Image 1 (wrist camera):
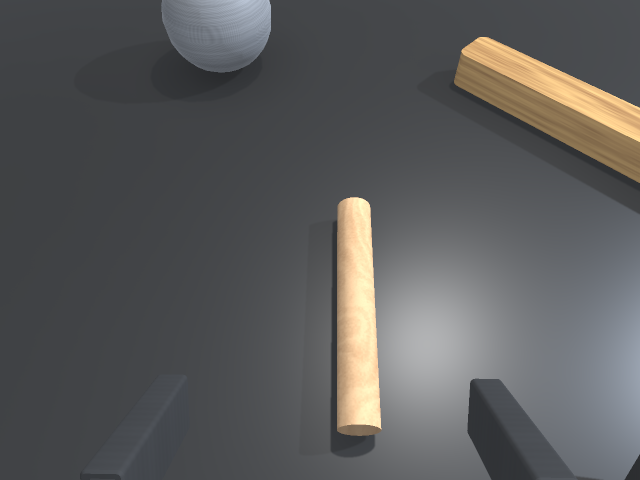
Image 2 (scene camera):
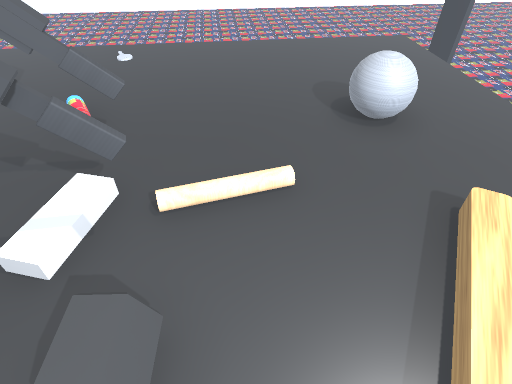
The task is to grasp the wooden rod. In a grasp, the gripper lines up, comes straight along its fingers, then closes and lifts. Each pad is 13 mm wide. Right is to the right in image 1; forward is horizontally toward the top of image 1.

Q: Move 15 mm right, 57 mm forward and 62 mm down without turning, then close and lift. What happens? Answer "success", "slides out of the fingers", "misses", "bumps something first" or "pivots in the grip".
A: slides out of the fingers

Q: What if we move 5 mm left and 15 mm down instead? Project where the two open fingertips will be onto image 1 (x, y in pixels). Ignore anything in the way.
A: (185, 417) and (440, 421)

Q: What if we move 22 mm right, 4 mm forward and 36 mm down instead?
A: (280, 423) and (505, 426)

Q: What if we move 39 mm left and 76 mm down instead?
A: (137, 459) and (326, 462)
